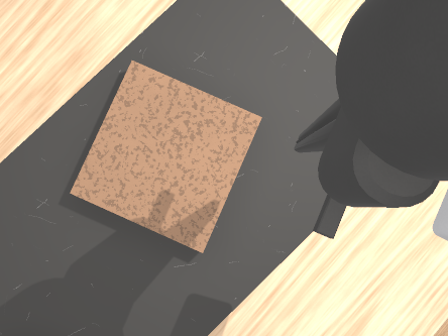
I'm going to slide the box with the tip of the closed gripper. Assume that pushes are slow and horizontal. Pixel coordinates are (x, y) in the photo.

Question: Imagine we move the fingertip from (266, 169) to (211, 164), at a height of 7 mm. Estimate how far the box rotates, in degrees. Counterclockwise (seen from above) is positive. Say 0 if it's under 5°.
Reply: 0

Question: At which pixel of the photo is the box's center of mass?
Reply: (166, 156)

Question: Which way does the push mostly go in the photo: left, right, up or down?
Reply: left
